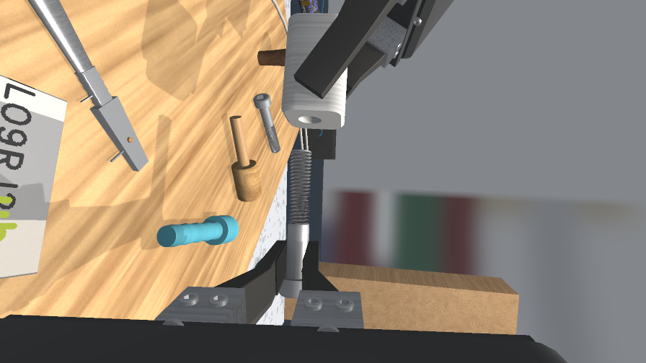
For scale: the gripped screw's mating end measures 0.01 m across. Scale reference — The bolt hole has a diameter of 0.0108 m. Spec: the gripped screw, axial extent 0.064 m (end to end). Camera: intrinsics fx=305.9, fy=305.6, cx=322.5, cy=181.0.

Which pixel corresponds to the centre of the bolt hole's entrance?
(310, 119)

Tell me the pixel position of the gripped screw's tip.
(301, 151)

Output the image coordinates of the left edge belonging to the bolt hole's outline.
(298, 119)

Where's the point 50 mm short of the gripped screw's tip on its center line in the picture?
(297, 261)

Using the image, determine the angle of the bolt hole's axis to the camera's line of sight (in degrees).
73°

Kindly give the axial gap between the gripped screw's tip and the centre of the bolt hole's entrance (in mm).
14.6 mm

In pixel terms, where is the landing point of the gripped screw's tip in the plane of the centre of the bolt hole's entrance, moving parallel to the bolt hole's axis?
(303, 120)

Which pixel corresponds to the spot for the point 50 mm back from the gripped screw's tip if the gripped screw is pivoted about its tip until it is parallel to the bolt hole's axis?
(293, 261)

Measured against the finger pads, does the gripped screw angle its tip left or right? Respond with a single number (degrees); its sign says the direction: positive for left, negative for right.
-1

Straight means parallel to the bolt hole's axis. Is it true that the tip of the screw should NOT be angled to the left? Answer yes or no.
yes

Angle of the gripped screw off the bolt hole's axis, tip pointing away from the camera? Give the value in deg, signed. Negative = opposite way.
-1

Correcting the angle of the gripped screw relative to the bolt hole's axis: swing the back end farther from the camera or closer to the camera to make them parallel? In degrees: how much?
Closer, 1°

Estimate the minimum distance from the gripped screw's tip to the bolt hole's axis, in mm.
3.6 mm
